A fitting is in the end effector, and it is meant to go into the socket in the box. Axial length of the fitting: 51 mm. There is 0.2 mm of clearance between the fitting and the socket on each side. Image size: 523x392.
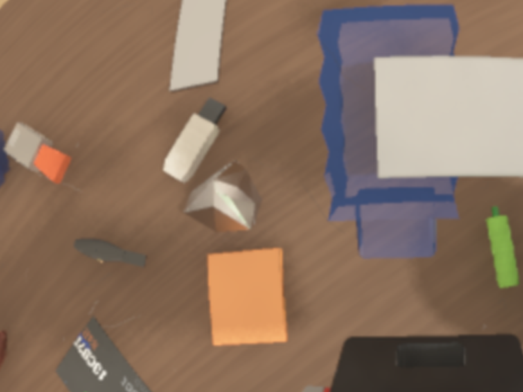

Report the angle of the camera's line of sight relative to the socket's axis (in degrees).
56°
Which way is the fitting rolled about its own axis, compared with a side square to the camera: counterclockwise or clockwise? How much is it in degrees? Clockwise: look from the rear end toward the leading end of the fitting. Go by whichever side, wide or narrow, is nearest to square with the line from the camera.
clockwise, 4°
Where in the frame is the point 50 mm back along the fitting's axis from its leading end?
[391, 18]
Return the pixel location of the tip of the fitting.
[397, 249]
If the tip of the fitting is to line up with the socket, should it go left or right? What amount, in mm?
right, 7 mm
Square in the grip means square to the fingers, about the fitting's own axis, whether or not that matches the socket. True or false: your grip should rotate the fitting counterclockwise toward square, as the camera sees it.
True
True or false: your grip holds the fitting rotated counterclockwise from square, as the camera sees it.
False
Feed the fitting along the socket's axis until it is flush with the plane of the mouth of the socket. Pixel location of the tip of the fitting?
[403, 354]
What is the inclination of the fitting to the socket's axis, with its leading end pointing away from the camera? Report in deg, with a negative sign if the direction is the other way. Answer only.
0
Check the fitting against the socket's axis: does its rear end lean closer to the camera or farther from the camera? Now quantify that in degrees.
0°
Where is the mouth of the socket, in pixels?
[430, 354]
